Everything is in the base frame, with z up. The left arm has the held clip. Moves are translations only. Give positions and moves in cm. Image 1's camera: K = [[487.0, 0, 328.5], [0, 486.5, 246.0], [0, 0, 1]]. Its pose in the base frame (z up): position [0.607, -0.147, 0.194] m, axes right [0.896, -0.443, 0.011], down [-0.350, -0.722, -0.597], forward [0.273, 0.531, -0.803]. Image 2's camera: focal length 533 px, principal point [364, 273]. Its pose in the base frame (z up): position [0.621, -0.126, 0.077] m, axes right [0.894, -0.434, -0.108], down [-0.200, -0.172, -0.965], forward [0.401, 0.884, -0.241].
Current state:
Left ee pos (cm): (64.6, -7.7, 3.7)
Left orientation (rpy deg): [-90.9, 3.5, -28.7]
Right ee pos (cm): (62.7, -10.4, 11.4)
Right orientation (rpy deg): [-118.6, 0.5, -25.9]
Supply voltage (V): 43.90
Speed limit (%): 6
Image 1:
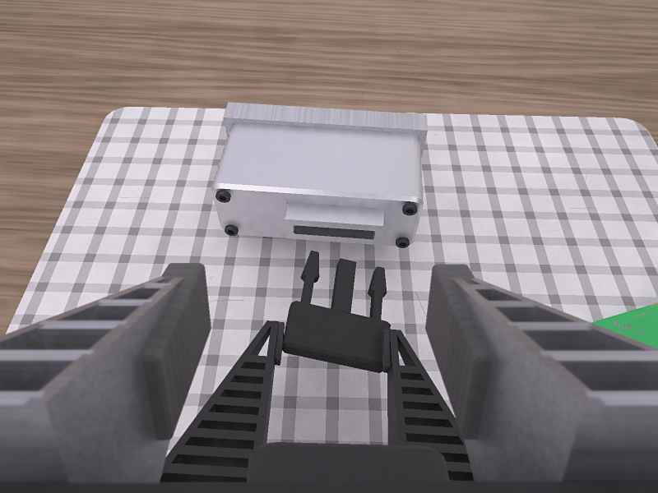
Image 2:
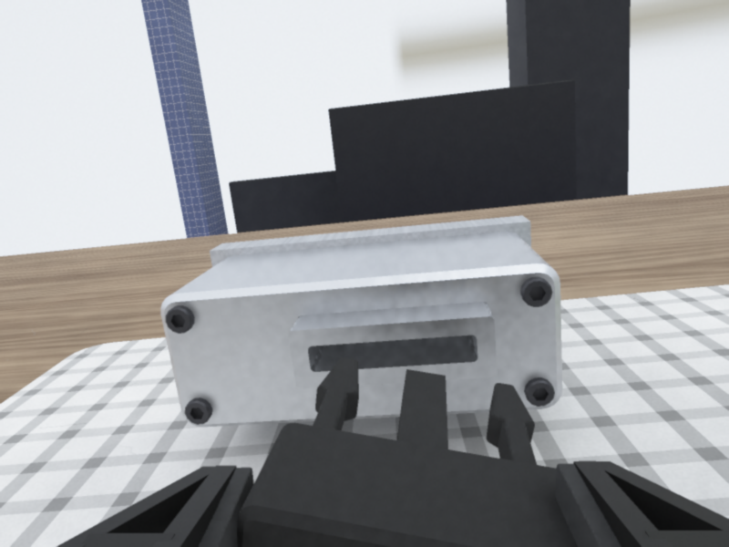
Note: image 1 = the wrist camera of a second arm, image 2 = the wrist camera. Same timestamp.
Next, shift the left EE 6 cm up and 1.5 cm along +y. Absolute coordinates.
(64.6, -6.2, 9.7)
